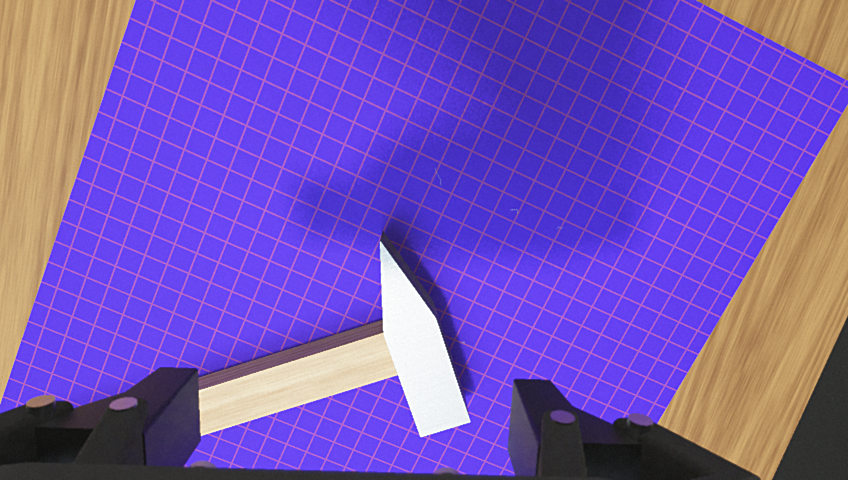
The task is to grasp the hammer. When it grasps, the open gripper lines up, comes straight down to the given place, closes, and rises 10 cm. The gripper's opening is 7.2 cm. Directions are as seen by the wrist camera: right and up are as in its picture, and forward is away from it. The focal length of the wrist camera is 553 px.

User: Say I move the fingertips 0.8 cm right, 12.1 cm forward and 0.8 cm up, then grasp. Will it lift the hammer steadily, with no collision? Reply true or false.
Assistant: true

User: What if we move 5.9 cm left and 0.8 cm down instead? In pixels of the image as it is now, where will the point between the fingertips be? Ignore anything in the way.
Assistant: (102, 446)

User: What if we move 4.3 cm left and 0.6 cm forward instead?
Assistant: (182, 403)
